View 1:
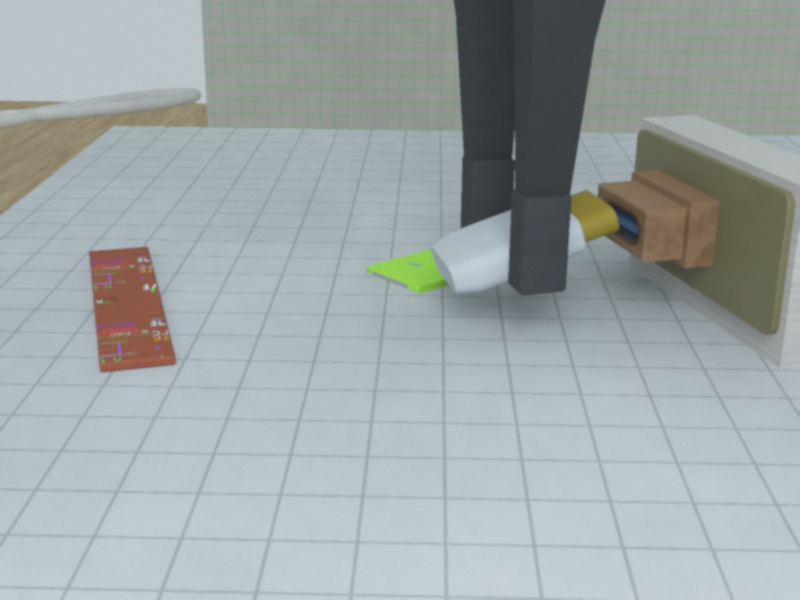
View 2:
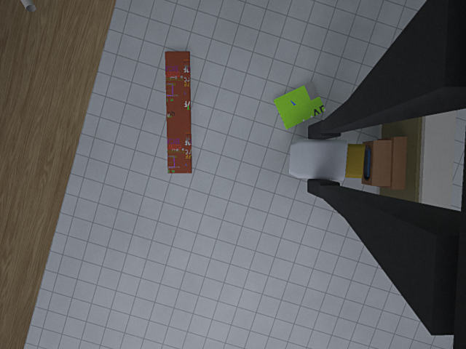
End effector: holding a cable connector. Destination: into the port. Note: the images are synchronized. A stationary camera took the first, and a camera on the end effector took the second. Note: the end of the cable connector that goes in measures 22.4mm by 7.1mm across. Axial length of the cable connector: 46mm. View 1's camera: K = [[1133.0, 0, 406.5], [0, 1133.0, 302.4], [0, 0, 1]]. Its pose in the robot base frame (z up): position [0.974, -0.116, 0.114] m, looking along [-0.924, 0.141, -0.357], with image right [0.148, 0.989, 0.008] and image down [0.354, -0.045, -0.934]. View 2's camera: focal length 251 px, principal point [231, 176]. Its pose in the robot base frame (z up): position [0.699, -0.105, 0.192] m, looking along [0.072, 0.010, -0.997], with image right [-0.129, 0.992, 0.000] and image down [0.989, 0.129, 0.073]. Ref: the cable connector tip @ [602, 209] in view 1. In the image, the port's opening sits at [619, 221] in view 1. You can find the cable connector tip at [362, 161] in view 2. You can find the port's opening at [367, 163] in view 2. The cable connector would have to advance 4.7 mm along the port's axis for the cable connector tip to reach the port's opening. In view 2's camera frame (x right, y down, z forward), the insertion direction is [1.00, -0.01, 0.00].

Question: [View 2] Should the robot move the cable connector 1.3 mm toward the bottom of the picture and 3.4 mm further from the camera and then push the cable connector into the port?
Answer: Not yet. Tilt the cable connector's tail end 4° toward the bottom of the picture and 18° nearer to the camera, pivoting on its tip. Then make that move, and push it straight in.
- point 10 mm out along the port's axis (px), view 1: [585, 224]
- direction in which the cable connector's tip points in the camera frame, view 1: [0.93, -0.35, 0.10]
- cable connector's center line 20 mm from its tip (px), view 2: [329, 159]
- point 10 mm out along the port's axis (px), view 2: [352, 163]
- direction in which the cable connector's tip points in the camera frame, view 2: [0.95, 0.07, -0.30]
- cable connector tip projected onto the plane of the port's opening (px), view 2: [370, 161]
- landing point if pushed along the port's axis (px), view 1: [618, 208]
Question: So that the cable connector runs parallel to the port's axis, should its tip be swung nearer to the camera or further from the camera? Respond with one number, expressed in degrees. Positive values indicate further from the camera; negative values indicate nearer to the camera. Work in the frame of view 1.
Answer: 9
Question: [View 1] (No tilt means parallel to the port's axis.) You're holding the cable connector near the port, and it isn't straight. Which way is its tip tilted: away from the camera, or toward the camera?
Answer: toward
